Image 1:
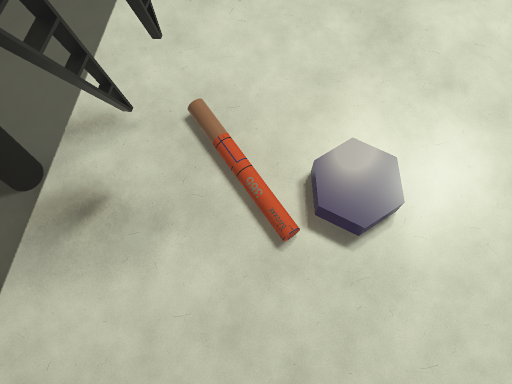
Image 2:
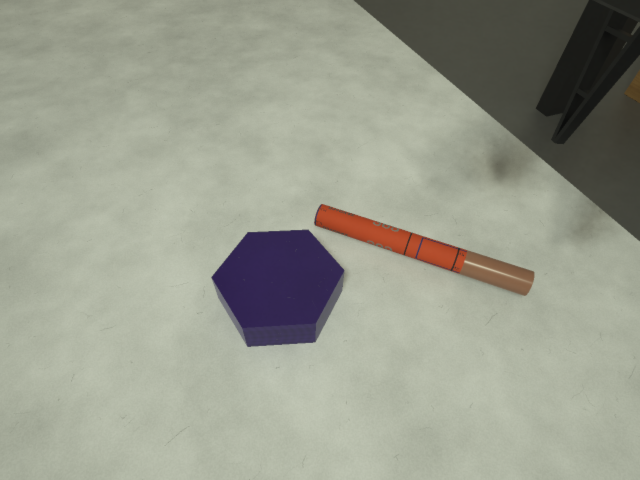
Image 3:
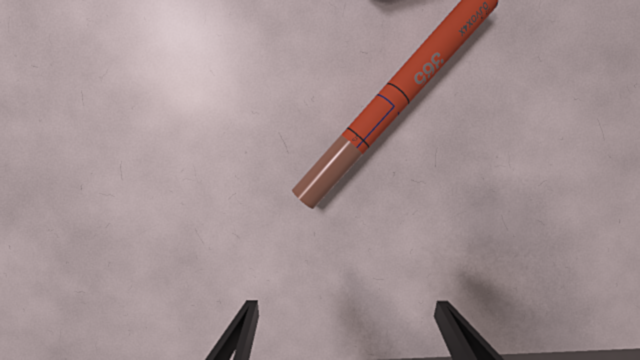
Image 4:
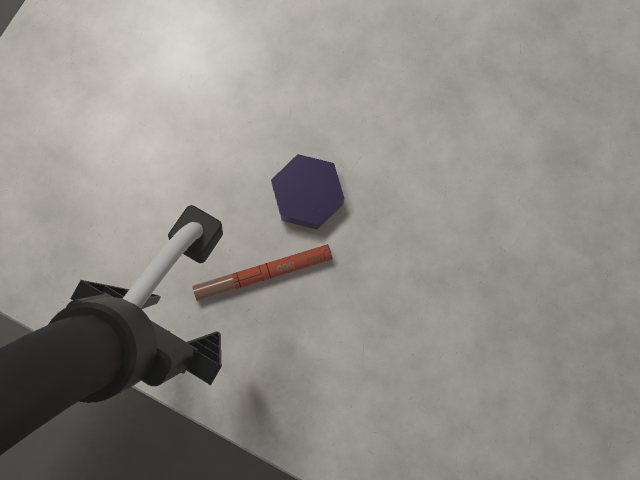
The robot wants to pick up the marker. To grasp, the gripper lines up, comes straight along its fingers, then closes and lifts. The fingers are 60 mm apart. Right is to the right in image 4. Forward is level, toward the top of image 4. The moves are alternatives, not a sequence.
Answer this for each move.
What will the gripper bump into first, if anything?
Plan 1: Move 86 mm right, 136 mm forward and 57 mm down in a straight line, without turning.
The hexagonal block
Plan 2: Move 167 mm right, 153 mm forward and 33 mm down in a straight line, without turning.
Nothing
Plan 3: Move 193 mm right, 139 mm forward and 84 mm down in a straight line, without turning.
The hexagonal block
